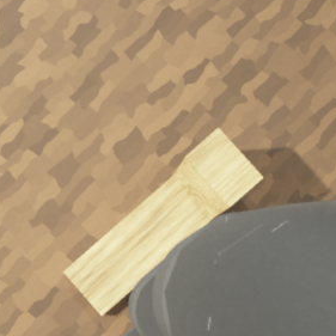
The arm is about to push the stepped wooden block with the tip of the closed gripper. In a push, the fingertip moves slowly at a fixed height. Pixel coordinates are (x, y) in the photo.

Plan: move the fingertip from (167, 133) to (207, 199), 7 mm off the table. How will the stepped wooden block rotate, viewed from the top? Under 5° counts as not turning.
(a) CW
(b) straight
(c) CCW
a

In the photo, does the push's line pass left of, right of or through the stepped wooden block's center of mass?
Right of it

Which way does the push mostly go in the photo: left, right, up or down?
down
